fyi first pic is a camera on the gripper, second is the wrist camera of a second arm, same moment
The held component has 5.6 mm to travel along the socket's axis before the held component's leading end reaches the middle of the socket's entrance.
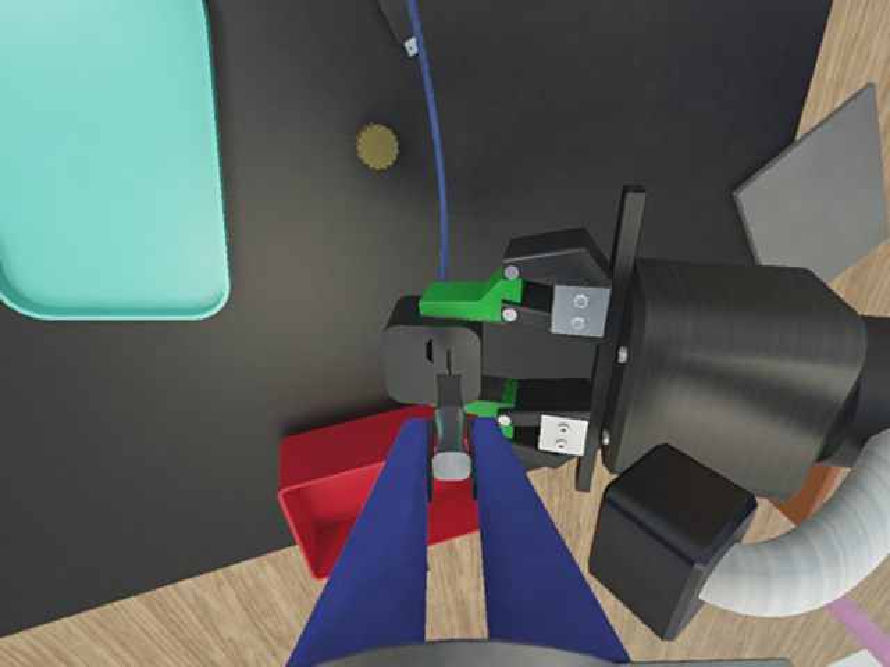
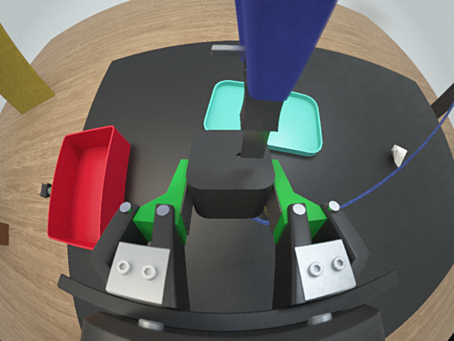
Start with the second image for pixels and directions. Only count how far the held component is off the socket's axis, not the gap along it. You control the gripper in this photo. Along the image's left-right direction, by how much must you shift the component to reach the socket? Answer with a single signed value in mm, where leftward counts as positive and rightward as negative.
+2.2 mm

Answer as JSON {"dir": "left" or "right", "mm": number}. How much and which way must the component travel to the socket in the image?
{"dir": "left", "mm": 2.2}

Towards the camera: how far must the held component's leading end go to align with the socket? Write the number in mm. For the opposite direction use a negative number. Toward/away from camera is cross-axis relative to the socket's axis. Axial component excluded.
-7.1

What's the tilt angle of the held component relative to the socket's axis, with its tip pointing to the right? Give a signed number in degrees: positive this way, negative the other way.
-2

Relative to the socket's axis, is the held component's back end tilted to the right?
Yes

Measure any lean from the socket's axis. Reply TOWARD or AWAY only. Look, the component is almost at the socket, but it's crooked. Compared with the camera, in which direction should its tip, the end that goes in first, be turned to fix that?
TOWARD

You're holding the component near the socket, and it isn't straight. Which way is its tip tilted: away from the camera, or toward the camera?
away
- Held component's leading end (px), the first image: (448, 359)
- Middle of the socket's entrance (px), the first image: (429, 351)
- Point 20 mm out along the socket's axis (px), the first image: (420, 385)
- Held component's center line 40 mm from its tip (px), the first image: (450, 441)
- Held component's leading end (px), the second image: (251, 156)
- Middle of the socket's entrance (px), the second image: (246, 153)
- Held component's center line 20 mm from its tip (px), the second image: (259, 113)
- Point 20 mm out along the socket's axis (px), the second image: (250, 112)
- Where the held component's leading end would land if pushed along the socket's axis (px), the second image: (249, 166)
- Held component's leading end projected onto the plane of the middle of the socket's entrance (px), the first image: (449, 350)

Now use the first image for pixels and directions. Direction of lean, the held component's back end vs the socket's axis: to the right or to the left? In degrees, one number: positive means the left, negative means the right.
-6

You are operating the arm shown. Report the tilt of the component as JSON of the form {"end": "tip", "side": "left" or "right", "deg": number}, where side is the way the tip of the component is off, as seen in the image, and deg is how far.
{"end": "tip", "side": "left", "deg": 6}
